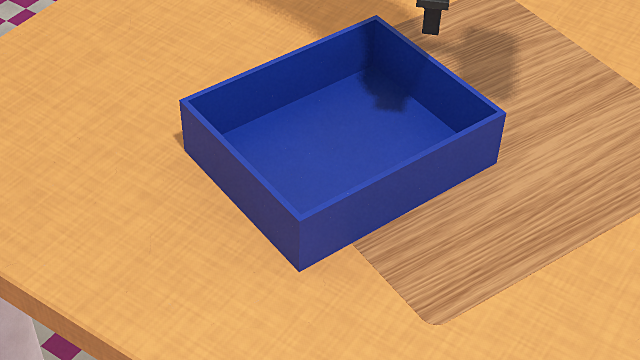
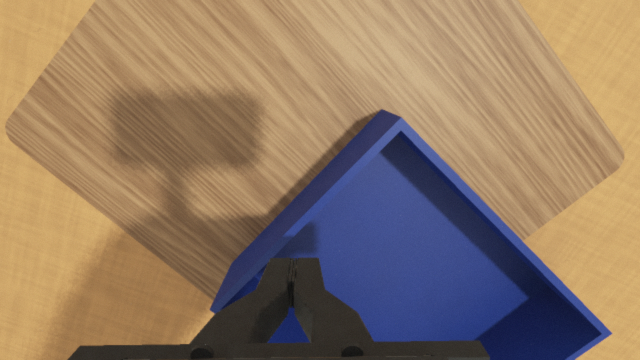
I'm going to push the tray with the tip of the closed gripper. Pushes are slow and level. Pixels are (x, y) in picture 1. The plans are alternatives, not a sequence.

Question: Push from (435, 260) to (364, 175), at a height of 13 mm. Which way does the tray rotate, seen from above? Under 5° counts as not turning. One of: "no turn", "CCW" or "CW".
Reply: no turn

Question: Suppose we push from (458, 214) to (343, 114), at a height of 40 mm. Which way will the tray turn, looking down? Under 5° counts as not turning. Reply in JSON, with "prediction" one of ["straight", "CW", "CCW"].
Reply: {"prediction": "straight"}

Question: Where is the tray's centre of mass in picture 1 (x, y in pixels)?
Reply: (340, 140)
